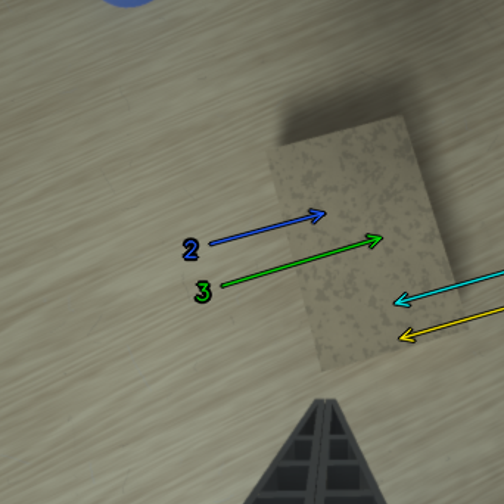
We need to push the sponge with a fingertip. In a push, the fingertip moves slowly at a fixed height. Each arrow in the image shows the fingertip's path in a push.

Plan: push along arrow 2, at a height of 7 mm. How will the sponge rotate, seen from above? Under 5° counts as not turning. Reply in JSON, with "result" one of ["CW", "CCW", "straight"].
{"result": "CW"}
